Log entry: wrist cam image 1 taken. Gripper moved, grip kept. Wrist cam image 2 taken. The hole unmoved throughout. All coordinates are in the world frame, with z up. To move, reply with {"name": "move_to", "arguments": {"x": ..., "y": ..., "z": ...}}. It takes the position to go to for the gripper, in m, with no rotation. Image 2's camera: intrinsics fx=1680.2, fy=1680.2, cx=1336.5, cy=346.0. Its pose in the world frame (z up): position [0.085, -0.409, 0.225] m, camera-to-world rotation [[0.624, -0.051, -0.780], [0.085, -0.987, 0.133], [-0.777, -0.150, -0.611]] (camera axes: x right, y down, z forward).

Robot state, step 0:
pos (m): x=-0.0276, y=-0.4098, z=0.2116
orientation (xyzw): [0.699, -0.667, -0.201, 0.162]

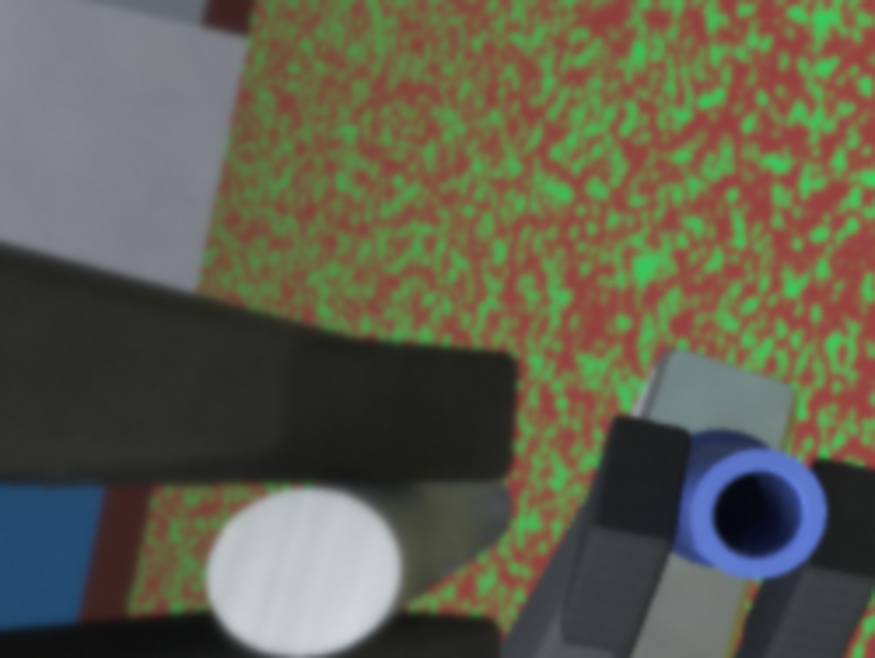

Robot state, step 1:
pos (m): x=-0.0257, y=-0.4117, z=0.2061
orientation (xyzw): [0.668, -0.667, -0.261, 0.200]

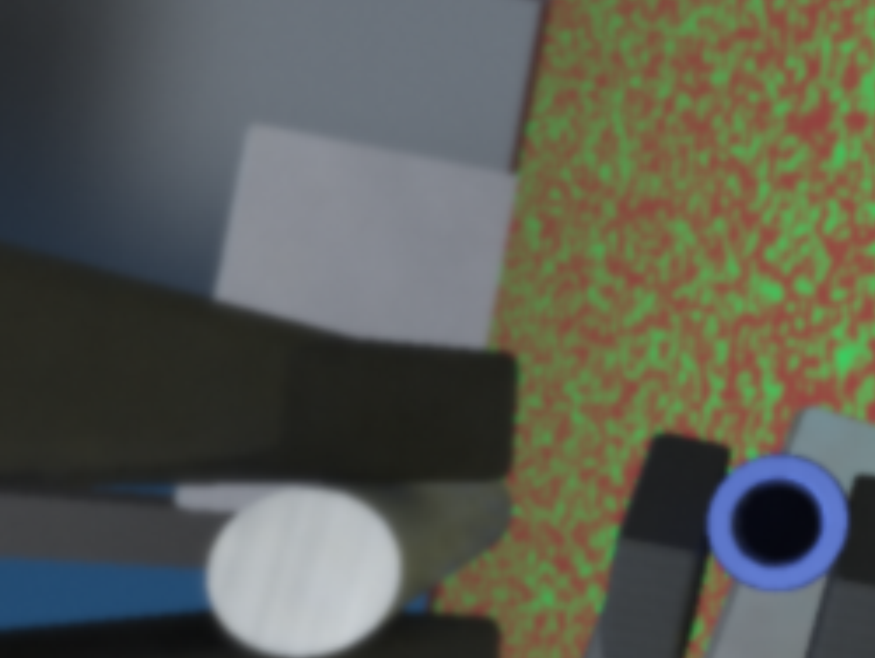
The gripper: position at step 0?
x=-0.0276, y=-0.4098, z=0.2116
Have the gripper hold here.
{"name": "move_to", "arguments": {"x": -0.0257, "y": -0.4117, "z": 0.2061}}
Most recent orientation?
[0.668, -0.667, -0.261, 0.200]
